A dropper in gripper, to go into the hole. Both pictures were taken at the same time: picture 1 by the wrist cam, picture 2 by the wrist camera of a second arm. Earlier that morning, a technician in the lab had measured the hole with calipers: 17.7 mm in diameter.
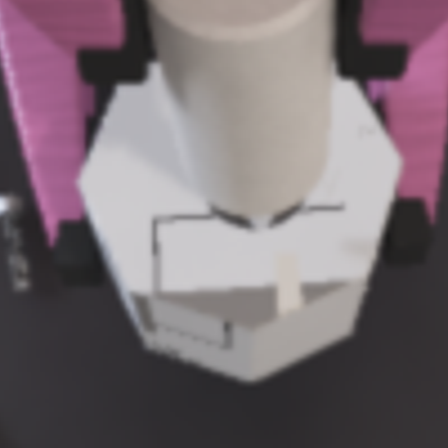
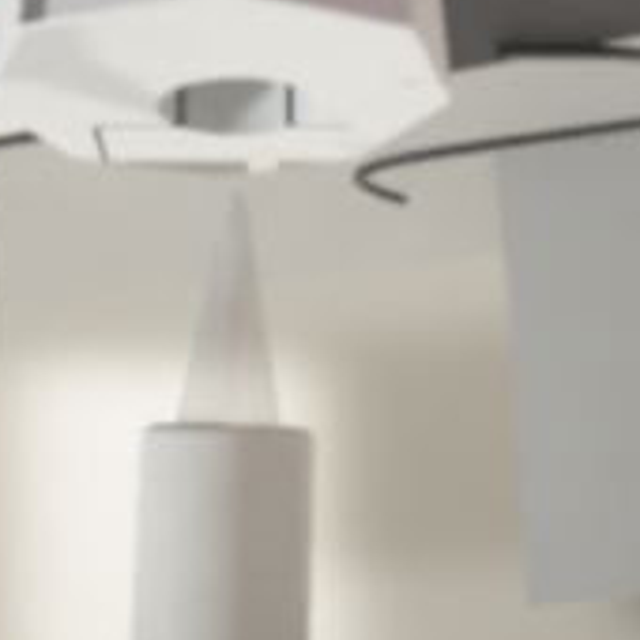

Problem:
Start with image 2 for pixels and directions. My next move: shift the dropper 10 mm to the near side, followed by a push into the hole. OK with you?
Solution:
Not yet. Tilt the dropper's back end 2° right, pivoting on its tip. Then make that move, and guide it straight in.
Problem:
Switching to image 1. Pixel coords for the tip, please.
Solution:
(261, 223)
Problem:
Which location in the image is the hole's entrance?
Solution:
(255, 178)
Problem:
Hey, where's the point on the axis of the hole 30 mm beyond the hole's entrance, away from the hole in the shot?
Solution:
(255, 94)
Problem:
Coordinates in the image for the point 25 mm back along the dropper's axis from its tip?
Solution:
(255, 157)
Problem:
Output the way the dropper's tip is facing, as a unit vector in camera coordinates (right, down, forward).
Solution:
[0.07, 0.49, 0.87]
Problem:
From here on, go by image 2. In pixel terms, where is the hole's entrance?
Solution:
(235, 108)
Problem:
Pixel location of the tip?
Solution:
(236, 194)
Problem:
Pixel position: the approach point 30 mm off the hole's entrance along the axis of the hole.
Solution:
(237, 379)
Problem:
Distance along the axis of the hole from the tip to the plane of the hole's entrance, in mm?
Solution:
7 mm
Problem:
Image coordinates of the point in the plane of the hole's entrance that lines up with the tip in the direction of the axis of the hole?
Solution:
(235, 139)
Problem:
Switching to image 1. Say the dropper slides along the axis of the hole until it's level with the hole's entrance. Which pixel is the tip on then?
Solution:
(260, 238)
